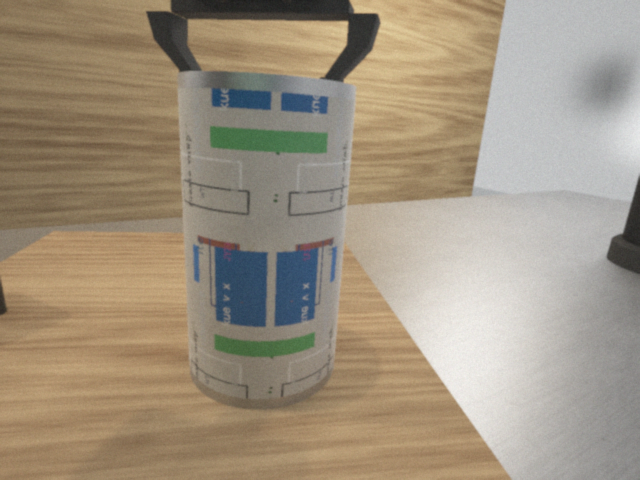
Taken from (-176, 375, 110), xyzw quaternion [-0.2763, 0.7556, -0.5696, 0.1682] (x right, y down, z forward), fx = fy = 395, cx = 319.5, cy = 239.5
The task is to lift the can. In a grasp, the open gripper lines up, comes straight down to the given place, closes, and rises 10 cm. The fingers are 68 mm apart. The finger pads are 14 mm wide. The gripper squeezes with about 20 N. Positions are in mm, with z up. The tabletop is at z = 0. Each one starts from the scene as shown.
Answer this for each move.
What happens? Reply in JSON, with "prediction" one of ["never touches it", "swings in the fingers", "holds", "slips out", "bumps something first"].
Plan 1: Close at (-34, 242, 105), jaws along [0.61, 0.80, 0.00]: {"prediction": "slips out"}
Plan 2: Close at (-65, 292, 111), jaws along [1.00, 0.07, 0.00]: {"prediction": "slips out"}
